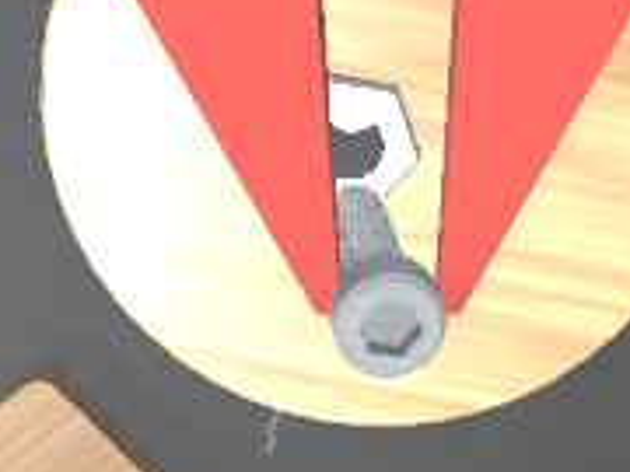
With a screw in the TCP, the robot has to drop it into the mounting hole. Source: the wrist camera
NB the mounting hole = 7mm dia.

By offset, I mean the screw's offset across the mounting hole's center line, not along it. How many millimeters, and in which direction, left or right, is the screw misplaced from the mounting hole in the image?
1 mm, right
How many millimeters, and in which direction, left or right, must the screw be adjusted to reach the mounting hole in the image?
1 mm, left
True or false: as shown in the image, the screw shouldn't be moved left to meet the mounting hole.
False
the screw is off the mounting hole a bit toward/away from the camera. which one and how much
away, 1 mm
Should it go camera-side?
Yes.
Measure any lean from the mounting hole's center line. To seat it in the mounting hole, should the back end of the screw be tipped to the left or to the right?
left
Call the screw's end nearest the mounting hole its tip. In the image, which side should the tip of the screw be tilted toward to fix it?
Right
